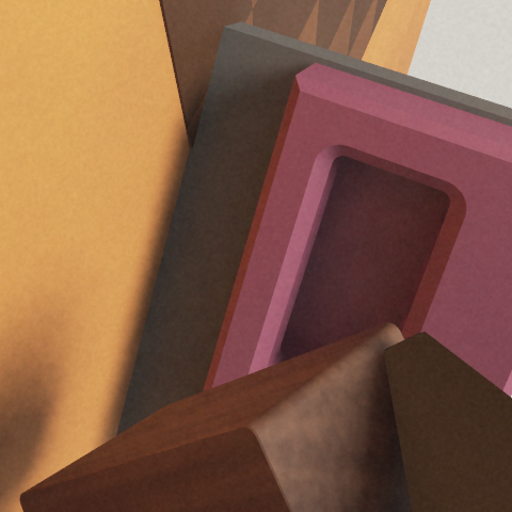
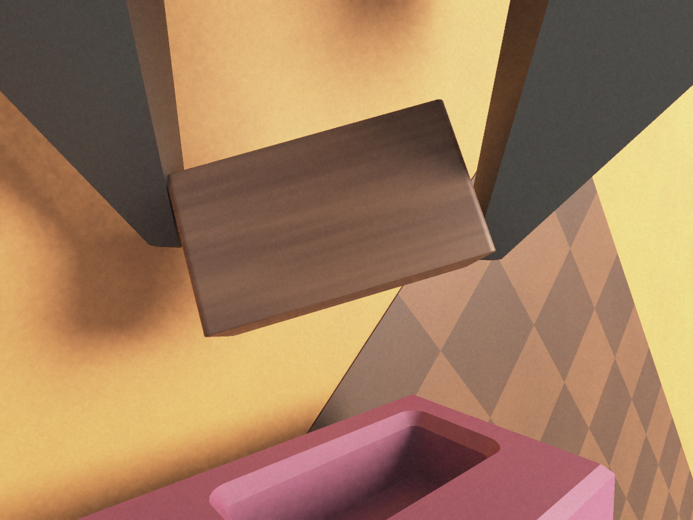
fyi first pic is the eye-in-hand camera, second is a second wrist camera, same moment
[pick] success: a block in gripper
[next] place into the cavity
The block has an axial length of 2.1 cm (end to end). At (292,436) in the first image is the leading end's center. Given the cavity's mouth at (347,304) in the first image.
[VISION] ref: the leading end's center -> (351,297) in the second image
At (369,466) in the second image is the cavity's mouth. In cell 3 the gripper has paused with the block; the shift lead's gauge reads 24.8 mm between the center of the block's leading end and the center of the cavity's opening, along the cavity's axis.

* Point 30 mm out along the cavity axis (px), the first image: (289,445)
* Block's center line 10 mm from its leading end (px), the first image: (230,486)
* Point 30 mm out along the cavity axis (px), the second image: (369,257)
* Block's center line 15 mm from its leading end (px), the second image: (320,193)
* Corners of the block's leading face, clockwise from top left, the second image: (202,337), (498,249), (466,266), (232,336)
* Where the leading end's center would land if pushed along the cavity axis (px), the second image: (352,474)
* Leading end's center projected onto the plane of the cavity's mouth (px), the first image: (339,323)
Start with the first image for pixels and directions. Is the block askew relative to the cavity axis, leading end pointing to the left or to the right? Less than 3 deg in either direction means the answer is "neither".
Right
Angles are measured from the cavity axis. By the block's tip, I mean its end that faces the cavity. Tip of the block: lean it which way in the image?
Left
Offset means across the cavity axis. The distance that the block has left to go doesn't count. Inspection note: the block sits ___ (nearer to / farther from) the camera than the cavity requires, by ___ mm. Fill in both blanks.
Farther from, 3.1 mm
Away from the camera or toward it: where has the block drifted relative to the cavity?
Away from it
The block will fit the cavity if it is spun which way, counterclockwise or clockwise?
counterclockwise
